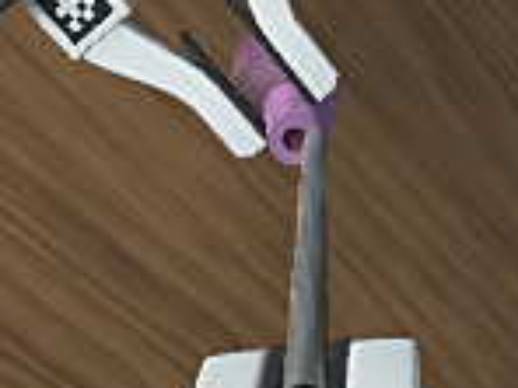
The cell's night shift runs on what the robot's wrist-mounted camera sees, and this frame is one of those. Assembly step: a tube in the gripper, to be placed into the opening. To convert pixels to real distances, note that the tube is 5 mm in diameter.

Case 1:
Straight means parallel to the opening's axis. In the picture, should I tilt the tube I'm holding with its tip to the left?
Yes

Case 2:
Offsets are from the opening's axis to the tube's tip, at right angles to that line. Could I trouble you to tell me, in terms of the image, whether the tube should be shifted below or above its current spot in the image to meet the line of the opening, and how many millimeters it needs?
Below, 2 mm

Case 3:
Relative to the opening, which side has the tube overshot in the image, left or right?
Right
